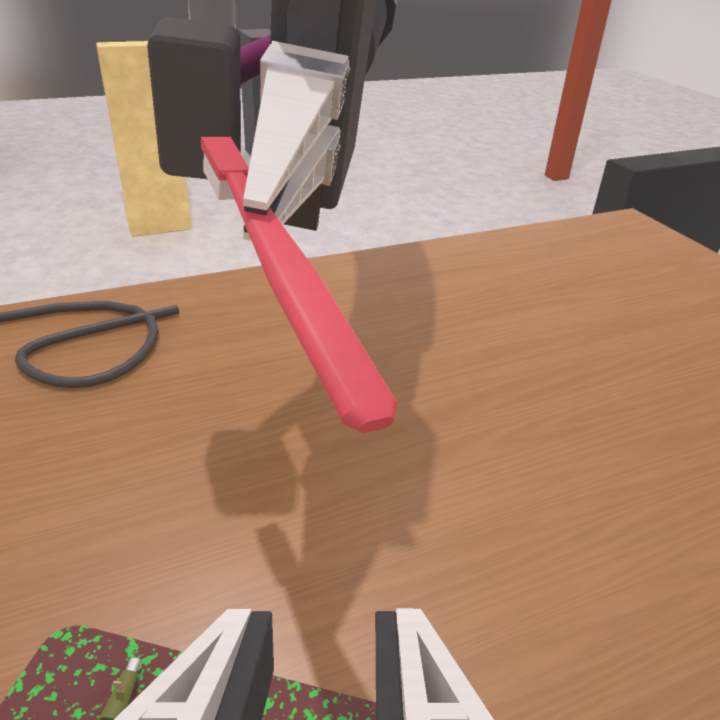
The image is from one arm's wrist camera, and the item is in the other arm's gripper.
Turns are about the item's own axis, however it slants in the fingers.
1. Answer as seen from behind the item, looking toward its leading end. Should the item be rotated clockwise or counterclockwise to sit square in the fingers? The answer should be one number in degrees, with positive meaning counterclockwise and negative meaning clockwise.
-5

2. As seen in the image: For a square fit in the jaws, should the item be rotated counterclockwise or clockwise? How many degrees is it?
counterclockwise, 5°
